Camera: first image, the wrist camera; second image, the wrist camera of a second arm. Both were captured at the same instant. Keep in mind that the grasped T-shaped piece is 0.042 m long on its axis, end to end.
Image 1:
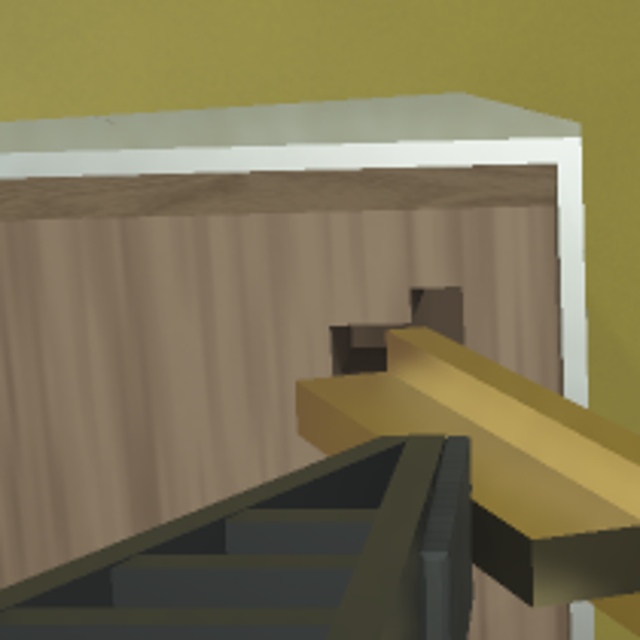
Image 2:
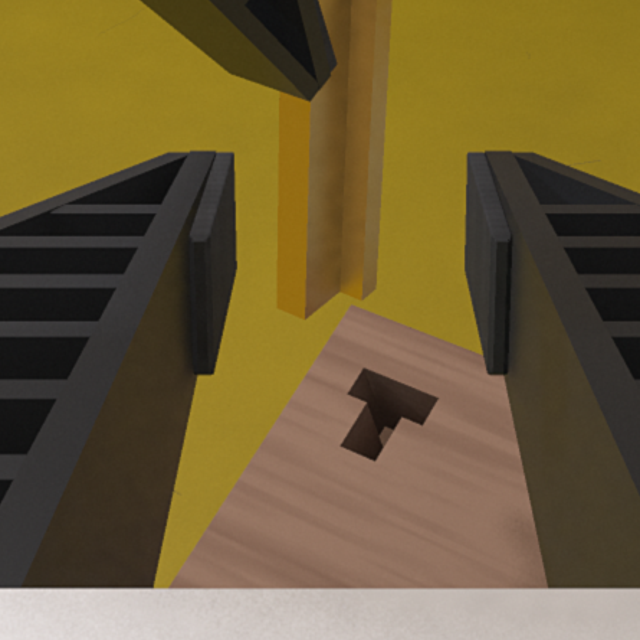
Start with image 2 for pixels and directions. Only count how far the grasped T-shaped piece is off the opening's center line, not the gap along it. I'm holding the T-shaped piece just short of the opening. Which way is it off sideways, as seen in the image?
Left.
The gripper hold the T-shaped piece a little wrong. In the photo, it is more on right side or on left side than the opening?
Left side
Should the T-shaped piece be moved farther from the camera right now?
No
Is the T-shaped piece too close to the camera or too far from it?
Too far
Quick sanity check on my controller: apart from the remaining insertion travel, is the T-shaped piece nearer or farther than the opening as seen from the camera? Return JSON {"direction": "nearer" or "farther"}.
{"direction": "farther"}
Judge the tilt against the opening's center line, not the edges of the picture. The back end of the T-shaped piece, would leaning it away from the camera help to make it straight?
No
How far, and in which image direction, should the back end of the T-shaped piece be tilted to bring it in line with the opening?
18° to the left
